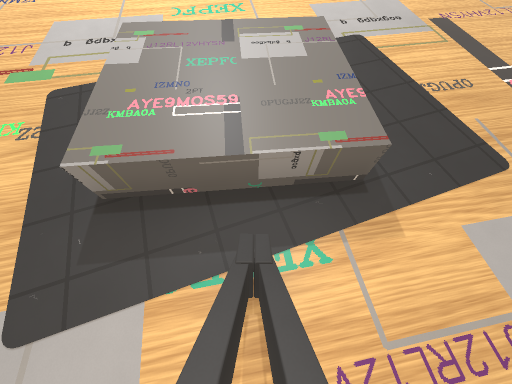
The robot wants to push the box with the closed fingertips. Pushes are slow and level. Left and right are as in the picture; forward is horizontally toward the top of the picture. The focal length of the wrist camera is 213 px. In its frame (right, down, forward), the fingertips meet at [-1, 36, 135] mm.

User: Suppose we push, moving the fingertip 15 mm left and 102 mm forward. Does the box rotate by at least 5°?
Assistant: No.

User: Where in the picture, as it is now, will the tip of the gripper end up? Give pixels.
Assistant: [236, 130]

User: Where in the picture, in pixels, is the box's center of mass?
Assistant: [230, 93]
